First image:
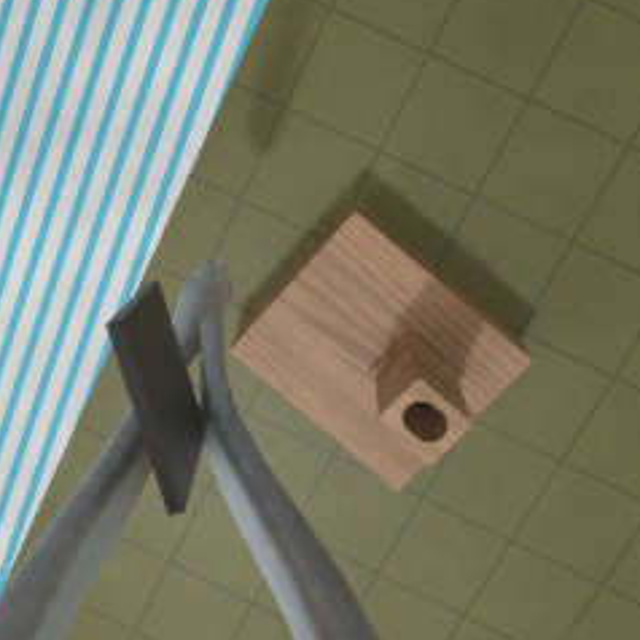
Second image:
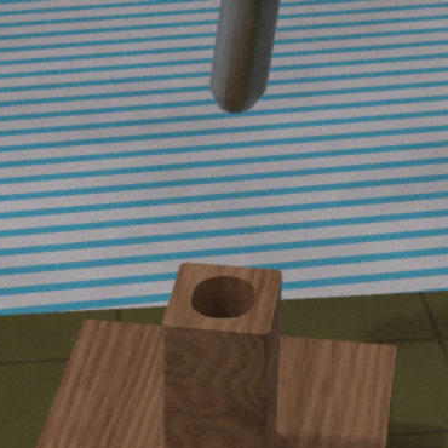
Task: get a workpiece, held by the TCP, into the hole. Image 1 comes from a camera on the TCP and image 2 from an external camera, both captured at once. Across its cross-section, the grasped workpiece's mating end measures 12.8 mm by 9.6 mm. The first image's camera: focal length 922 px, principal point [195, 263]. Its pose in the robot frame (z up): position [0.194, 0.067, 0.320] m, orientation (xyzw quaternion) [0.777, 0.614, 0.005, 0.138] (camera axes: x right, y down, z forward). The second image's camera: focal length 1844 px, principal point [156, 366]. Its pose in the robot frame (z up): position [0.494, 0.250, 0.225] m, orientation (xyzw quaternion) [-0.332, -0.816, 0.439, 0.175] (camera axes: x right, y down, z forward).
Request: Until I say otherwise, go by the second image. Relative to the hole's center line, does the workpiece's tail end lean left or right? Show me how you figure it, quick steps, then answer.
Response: Leading end at [235, 105]
10 mm back along its center line: [242, 60]
If it were straight, that would be at [236, 59]
The difference has a component of 5.7 px right
At about 5.02 px/mm, that's 5.7 / 5.02 = 1.1 mm
Its tail end leans asin(1.1 / 10) = 6° that way, so its leading end points left
So: right

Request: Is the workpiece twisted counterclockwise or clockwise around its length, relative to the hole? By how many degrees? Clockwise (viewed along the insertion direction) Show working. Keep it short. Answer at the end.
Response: Across its leading end, its midline runs from [224, 100] to [246, 110]
Matched to the hole, that would run from [221, 103] to [249, 107]
So it's rolled about 32° clockwise
So: 32 degrees clockwise

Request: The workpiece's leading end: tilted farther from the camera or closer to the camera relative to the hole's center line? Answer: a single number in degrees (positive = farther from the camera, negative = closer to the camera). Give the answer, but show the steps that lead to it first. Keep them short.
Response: If it were straight, the workpiece would be seen about 64° from end-on
It's seen about 64° from end-on
Its tail end leans 64 - 64 = 0°
So: 0

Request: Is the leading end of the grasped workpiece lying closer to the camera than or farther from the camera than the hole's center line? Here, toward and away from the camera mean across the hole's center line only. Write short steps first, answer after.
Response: The second image: leading end at [235, 105], hole at [223, 297]
The first image: leading end at [215, 279], hole at [425, 421]
Let g be the gap along the axis, d the offset away from the second image's camera, and s the offset to the right in the second image
s ≈ 1.6 mm
In the second image it looks 38.8 mm out along the axis: 0.85 g + 0.52 d = 38.8
In the first image it looks -49.2 mm out along the axis: 0.38 g - 0.66 d - 0.65 s = -49.2
Solving: g = 0.7 mm, d = 73.4 mm
So: farther

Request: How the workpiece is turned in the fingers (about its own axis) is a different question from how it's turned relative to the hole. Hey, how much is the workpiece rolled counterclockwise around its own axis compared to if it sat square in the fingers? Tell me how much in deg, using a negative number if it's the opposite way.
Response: 18
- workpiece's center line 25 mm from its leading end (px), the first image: [208, 293]
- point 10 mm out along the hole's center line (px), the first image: [427, 435]
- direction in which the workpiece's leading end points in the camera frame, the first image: [0.10, -0.13, 0.99]
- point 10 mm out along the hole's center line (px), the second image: [224, 245]
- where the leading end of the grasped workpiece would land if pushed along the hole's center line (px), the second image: [235, 107]
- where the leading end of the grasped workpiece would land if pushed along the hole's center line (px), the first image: [215, 279]
